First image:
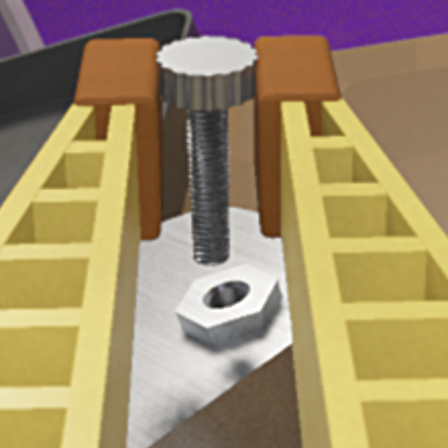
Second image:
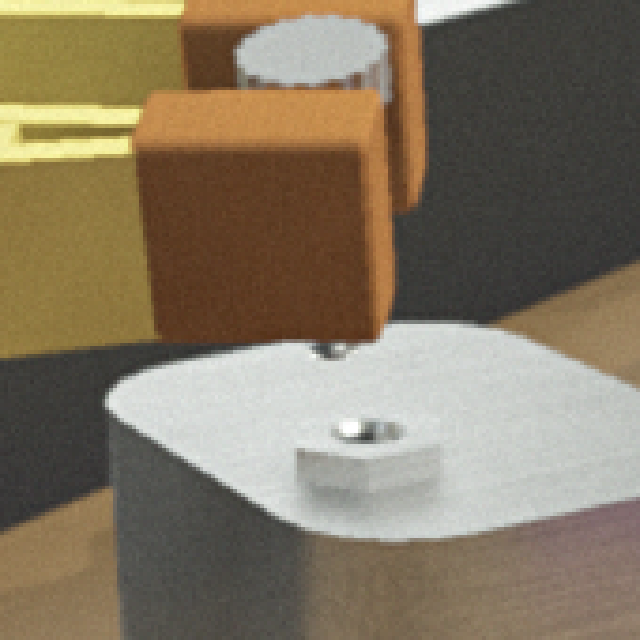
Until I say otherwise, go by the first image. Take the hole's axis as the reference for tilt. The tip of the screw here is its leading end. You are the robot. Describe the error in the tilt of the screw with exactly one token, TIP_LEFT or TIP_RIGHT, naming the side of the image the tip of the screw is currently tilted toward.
TIP_LEFT

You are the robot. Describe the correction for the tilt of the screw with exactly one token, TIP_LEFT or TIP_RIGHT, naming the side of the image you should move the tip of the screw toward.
TIP_RIGHT

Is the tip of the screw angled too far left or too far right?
Too far left

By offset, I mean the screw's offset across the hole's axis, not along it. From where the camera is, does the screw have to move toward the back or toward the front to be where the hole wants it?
back

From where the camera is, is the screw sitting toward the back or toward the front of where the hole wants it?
front

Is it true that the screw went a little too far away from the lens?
No
